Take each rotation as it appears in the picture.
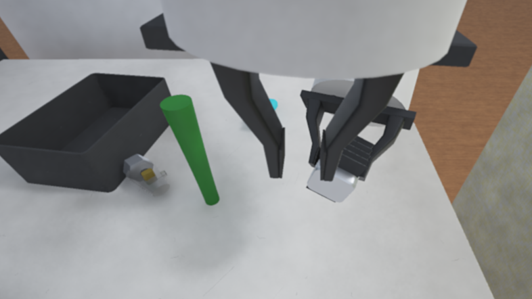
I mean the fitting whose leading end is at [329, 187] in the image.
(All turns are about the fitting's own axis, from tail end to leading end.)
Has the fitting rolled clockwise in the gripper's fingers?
Yes
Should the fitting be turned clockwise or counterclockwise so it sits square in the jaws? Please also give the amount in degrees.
20.0° counterclockwise
